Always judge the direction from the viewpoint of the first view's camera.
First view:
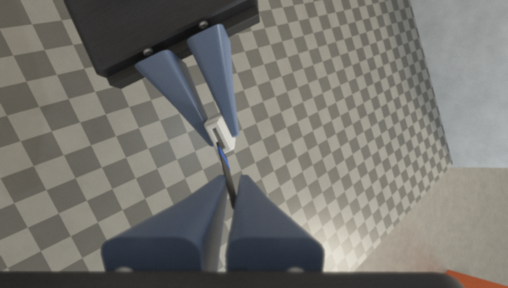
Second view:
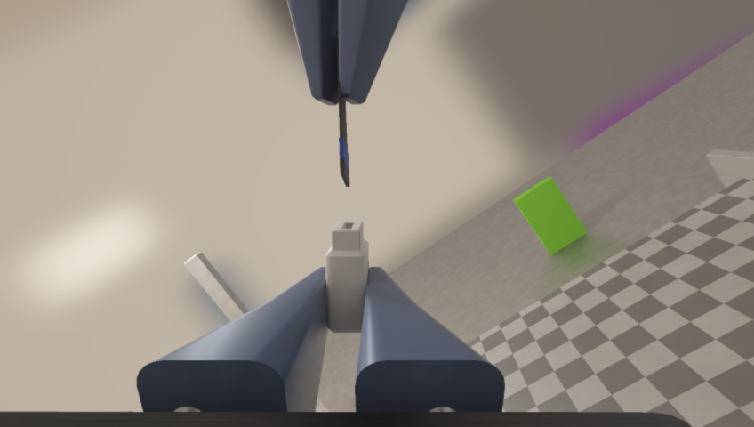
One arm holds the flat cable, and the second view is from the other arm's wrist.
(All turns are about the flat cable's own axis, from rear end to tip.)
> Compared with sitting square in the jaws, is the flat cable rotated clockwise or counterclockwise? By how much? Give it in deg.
Counterclockwise, 19.4°
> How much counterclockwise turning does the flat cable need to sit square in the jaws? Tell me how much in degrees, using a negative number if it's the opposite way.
-19.4
